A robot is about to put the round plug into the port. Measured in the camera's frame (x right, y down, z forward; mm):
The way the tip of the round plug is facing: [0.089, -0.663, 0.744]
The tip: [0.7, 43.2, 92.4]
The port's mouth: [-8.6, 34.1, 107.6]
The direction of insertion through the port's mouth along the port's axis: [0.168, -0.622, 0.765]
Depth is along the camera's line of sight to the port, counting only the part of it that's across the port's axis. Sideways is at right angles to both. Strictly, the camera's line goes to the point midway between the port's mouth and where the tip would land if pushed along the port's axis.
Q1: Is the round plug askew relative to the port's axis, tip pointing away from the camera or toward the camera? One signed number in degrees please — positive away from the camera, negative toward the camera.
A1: -2
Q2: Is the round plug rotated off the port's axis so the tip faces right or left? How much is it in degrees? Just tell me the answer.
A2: left, 5°
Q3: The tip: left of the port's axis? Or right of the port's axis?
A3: right
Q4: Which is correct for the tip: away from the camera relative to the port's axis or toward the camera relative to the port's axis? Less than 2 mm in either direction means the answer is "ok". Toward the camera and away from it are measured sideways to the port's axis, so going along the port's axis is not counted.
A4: toward
